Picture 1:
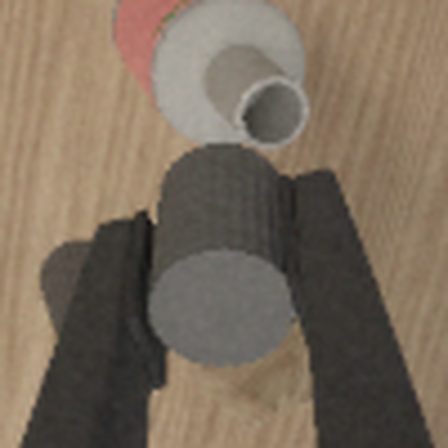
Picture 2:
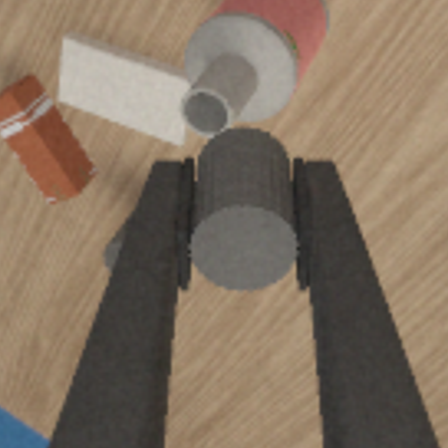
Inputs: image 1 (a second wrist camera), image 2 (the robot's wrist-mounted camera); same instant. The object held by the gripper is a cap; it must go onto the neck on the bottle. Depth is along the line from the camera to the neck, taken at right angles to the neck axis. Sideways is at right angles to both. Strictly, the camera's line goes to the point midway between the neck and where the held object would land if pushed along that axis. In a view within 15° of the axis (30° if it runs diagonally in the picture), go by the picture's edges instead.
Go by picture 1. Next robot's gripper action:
Tilt the cap's tail end 17° right and 7° up in the image, pivoting on its leading end. Shift the cap 14 mm right and 5 mm up in the image. Then slide it straight on.
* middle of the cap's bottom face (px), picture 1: [222, 198]
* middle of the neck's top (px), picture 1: [273, 114]
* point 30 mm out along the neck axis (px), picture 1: [346, 186]
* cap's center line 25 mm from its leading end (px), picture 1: [222, 303]
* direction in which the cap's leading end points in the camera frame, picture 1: [0.00, -0.47, 0.88]
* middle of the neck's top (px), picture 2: [205, 113]
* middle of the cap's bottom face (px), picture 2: [243, 167]
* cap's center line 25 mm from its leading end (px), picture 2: [243, 244]
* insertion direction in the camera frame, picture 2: [0.32, -0.47, 0.82]
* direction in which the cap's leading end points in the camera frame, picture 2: [0.00, -0.47, 0.88]
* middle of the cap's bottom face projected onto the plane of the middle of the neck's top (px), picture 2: [270, 122]
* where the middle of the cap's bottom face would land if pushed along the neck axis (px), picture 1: [188, 152]

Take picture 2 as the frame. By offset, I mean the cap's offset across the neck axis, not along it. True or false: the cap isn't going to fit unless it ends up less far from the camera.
False

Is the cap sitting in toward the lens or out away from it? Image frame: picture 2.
in

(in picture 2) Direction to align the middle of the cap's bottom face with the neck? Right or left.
left
